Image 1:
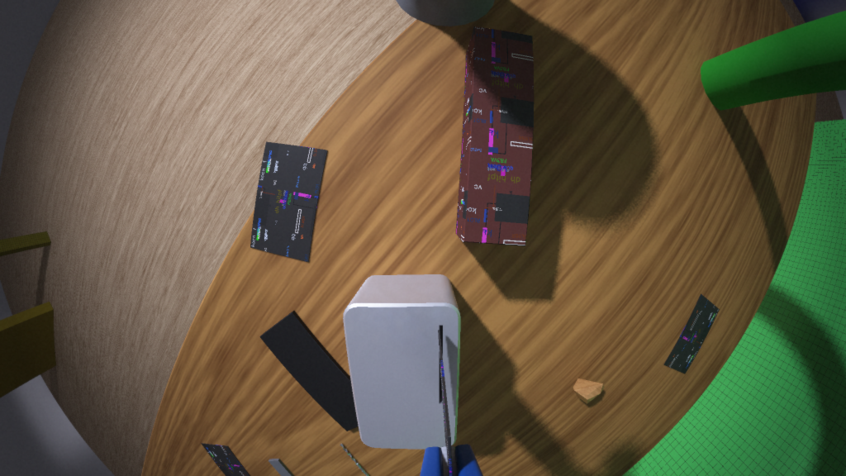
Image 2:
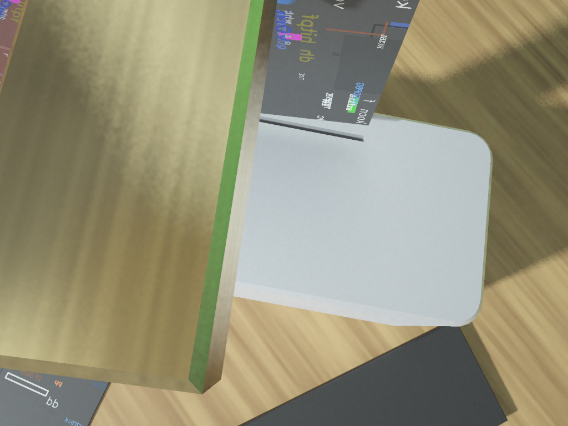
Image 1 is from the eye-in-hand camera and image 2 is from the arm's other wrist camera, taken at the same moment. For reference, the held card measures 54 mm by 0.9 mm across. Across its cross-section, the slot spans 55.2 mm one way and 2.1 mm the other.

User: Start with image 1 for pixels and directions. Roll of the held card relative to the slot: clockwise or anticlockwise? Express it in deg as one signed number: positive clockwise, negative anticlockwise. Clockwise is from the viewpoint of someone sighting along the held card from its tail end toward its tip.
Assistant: -3

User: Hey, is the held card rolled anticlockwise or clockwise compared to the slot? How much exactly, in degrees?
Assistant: anticlockwise, 3°

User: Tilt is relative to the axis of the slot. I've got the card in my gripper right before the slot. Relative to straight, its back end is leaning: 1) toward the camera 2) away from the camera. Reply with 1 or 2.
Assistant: 1

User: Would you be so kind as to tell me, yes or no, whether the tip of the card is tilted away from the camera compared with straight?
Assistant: Yes
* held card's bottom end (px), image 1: (441, 373)
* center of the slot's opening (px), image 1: (440, 367)
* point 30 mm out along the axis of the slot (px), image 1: (443, 398)
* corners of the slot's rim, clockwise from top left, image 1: (439, 325), (442, 325), (442, 403), (439, 403)
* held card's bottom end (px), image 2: (283, 114)
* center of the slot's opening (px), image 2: (282, 123)
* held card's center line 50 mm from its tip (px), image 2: (282, 11)
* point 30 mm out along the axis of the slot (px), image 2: (289, 76)
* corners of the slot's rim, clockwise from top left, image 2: (201, 104), (364, 136), (363, 141), (200, 110)
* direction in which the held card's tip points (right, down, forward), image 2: [0.00, 0.25, 0.97]
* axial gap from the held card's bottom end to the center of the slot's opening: 6.4 mm
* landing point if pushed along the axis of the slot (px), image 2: (282, 123)
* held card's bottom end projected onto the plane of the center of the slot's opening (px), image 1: (440, 367)
